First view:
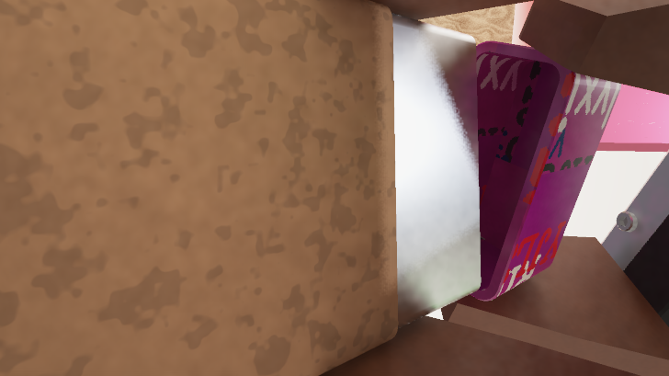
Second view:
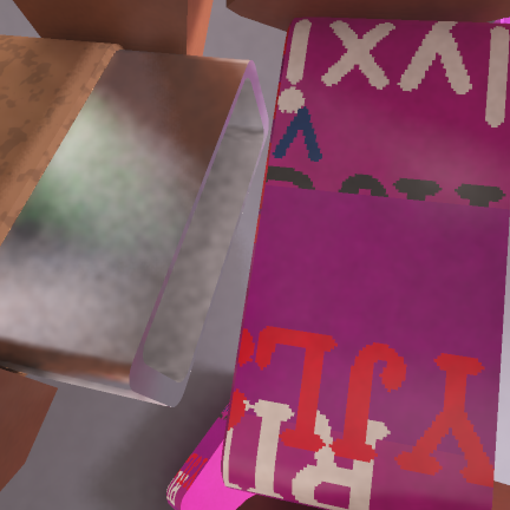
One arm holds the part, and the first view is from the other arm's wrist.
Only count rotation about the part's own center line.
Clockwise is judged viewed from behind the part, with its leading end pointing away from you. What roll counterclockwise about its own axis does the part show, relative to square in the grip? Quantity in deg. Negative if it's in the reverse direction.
-10
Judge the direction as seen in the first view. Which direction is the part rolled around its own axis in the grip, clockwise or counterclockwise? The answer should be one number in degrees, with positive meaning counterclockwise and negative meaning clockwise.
10
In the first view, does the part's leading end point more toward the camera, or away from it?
toward
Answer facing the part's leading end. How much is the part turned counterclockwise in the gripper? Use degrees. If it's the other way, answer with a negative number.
10
